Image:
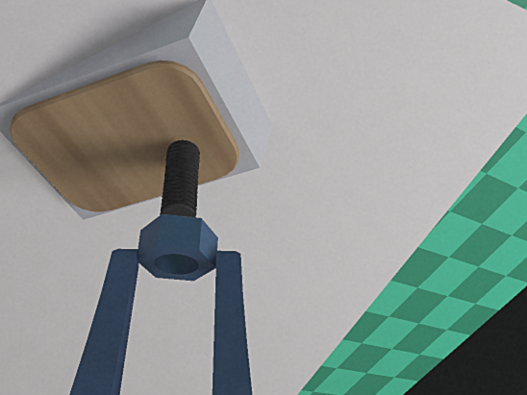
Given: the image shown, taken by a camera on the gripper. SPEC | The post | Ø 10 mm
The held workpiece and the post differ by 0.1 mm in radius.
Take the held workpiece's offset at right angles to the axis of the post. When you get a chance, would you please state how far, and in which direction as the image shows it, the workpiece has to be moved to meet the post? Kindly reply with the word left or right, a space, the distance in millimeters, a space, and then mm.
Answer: left 0.7 mm
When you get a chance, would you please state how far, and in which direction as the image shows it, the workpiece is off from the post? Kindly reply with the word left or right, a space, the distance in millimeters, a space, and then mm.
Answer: right 0.7 mm
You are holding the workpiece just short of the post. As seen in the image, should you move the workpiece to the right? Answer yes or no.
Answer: No
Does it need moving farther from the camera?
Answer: Yes.
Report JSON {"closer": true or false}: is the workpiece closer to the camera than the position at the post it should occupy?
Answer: {"closer": true}
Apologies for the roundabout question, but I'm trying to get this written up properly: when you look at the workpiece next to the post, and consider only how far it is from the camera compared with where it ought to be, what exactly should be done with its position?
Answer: Move it farther from the camera
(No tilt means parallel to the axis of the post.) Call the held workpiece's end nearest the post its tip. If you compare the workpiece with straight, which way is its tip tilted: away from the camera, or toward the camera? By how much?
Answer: Toward the camera, 9 degrees
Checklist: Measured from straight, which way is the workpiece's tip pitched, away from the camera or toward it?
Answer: The tip is pitched 9° toward the camera.
